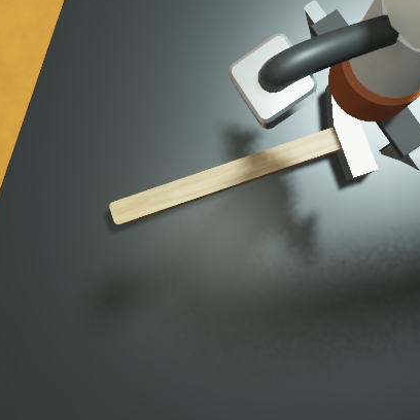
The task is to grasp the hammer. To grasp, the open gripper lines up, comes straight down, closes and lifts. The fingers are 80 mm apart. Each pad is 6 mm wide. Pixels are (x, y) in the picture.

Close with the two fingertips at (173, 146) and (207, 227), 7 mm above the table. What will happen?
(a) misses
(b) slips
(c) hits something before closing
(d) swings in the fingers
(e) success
d
